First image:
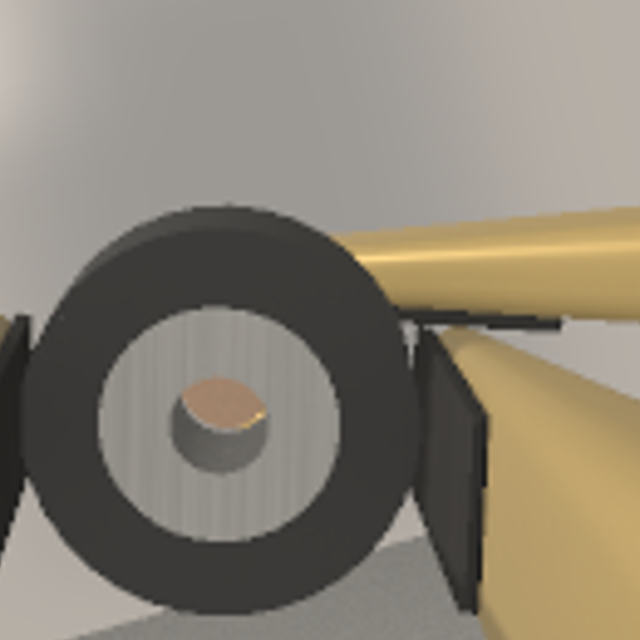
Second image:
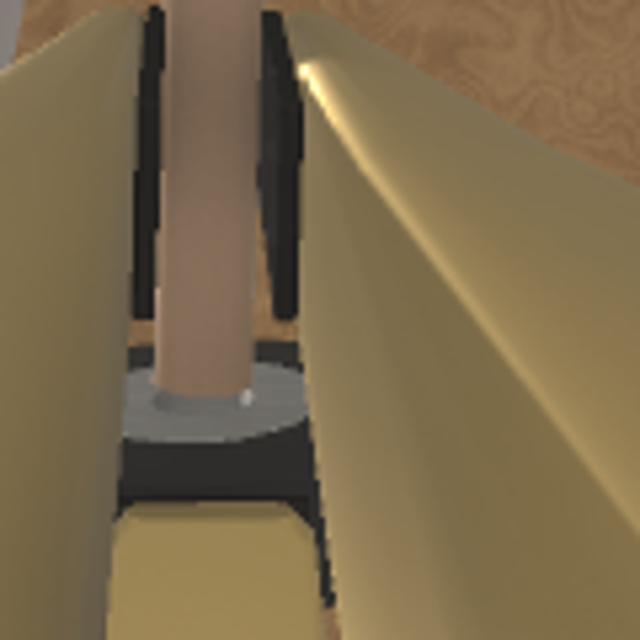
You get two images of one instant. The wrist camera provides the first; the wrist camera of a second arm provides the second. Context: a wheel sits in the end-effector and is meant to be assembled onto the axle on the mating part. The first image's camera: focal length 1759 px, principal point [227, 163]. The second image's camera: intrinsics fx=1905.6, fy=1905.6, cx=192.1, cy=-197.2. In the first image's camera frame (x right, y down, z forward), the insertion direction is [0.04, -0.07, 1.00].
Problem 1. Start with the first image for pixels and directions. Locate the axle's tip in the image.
[226, 383]

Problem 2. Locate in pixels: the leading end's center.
[225, 387]

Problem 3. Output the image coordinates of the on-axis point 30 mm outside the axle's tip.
[211, 461]

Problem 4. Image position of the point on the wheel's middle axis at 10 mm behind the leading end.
[220, 419]

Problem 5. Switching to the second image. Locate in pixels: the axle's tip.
[202, 381]

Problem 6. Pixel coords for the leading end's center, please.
[202, 398]

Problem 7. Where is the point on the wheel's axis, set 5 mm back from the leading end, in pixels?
[205, 456]

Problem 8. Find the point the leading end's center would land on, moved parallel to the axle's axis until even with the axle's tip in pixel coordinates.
[202, 381]

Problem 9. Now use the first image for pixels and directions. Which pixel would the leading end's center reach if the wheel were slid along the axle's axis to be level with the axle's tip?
[226, 384]

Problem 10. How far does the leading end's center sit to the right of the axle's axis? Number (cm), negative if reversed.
0.01

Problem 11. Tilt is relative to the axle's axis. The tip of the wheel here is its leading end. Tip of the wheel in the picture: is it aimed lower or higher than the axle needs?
higher

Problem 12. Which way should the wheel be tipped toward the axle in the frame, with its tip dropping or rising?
dropping
